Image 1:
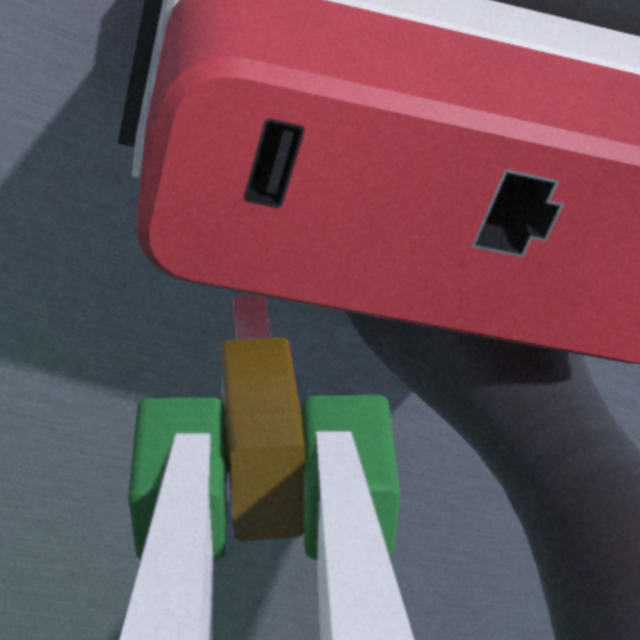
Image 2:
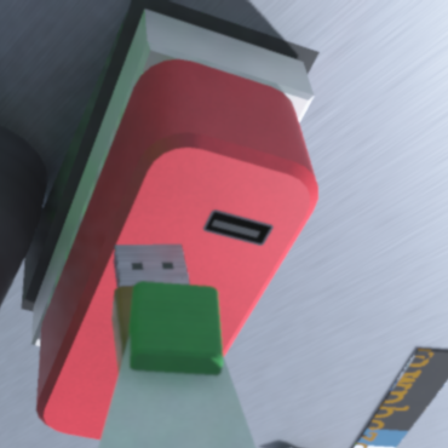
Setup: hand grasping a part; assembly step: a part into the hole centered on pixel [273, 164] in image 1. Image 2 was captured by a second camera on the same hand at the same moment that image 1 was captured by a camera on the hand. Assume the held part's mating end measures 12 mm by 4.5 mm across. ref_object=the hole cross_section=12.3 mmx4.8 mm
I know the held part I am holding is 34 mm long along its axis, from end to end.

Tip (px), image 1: (249, 332)
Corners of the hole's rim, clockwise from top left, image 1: (267, 120), (302, 128), (279, 205), (245, 199)
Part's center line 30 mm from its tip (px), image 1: (266, 474)
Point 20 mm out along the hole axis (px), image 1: (280, 247)
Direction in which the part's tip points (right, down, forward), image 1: [-0.08, -0.58, 0.81]
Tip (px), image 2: (147, 252)
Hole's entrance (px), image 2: (238, 227)
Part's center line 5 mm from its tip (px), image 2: (150, 272)
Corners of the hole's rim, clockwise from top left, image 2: (214, 210), (272, 226), (261, 244), (204, 229)
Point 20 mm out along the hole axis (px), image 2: (251, 299)
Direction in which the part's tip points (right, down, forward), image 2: [-0.14, -0.73, 0.67]
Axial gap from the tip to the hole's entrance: 13.0 mm
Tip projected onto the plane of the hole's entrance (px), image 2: (144, 207)
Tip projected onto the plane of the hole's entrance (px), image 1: (247, 277)
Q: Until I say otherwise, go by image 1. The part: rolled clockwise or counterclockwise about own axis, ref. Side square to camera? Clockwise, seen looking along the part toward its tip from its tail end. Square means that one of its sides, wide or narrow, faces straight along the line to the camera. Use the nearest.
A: Clockwise
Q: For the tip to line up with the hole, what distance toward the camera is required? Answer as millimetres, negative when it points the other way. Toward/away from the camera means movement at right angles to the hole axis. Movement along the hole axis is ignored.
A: 18.4
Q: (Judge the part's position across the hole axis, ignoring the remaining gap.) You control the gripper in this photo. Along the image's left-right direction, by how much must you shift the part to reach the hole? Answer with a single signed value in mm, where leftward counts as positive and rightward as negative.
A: -4.6 mm
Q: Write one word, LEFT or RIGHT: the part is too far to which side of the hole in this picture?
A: LEFT
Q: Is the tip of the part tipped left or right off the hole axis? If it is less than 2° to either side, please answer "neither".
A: Left
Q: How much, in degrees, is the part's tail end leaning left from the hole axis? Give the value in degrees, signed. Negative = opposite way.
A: -3
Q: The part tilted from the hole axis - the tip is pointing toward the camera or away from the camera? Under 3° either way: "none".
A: Away
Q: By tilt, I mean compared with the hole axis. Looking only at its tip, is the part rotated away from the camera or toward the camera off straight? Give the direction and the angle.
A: Away from the camera, 5°
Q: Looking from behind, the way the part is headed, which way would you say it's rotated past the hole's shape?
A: Counterclockwise.
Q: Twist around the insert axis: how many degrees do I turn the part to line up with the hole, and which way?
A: 15°, clockwise
